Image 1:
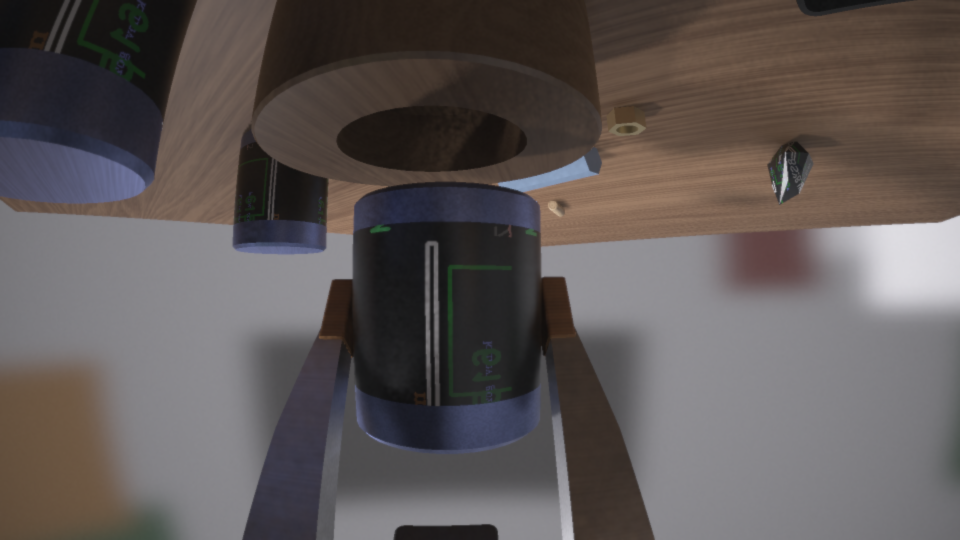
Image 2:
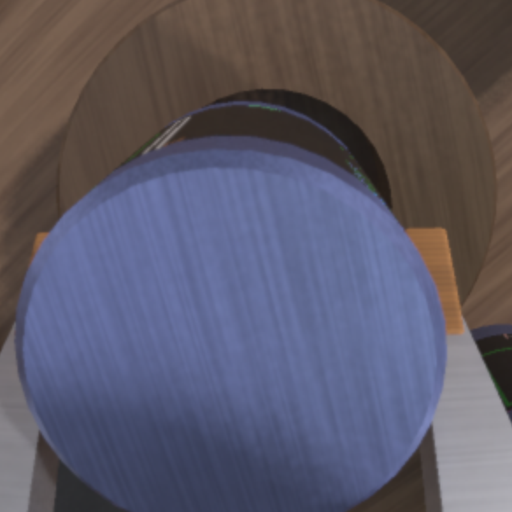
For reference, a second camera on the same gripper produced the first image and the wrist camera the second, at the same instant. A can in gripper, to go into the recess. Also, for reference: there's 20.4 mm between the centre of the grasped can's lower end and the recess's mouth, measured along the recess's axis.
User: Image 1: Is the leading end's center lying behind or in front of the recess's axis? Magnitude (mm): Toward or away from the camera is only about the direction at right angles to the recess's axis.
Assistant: behind, 0.2 mm
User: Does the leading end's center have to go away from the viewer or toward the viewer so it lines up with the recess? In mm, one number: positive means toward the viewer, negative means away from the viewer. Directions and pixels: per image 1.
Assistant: 0.2
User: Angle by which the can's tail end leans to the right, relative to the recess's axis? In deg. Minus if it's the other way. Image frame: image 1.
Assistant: -1
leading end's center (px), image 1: (447, 203)
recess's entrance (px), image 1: (431, 145)
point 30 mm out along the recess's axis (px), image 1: (431, 232)
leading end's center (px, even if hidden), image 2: (244, 232)
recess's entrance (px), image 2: (268, 213)
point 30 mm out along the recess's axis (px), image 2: (267, 245)
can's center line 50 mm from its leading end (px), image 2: (234, 313)
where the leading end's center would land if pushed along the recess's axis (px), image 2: (248, 211)
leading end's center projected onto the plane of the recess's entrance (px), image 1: (447, 146)
